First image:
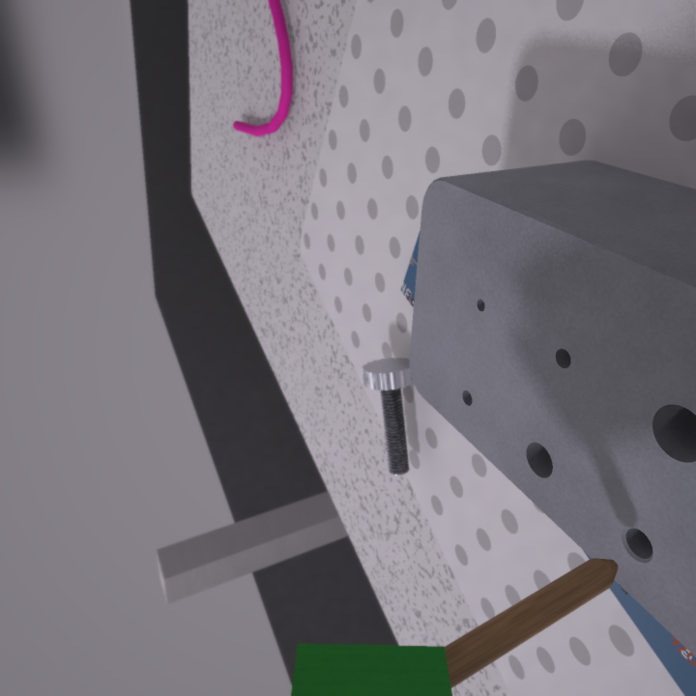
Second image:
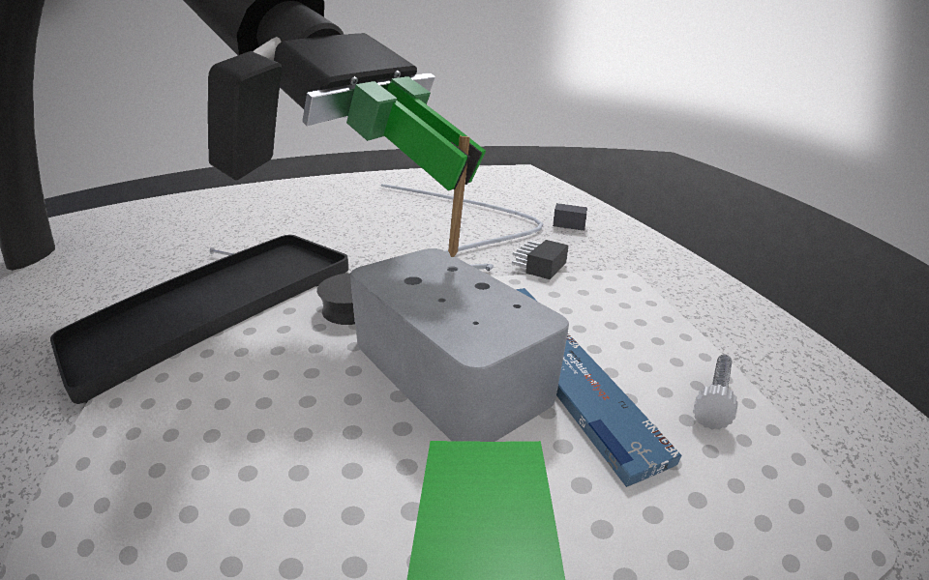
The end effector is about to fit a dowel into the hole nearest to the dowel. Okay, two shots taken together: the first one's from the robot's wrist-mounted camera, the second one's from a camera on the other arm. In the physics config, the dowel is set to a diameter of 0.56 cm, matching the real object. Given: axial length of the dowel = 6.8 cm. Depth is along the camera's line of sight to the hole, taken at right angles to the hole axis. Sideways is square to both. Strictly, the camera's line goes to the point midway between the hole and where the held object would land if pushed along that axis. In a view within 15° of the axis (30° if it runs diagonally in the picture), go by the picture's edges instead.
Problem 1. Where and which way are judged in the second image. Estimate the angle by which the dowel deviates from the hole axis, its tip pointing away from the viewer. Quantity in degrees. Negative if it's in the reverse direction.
-5

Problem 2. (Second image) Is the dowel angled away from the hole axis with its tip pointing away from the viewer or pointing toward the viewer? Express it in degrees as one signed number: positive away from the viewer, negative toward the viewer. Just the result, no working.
-5

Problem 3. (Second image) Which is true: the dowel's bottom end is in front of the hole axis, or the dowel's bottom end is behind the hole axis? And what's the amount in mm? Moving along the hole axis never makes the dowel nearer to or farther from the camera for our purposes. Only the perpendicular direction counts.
1.3 mm behind

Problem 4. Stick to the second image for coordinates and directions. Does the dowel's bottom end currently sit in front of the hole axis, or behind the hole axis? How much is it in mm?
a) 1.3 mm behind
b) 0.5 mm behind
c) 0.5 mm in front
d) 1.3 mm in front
a
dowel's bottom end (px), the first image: (613, 564)
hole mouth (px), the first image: (636, 544)
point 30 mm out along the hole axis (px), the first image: (512, 605)
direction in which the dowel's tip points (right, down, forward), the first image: [0.88, -0.31, 0.36]
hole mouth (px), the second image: (452, 268)
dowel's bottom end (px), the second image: (452, 256)
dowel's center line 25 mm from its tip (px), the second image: (456, 213)
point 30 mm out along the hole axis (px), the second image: (453, 218)
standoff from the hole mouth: 7.0 mm
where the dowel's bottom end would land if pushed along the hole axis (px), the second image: (452, 267)
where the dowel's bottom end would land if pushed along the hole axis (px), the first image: (640, 551)

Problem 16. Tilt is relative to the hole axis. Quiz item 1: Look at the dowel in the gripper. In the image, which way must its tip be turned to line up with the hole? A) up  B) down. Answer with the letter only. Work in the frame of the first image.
B

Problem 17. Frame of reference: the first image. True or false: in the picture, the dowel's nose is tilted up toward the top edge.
True
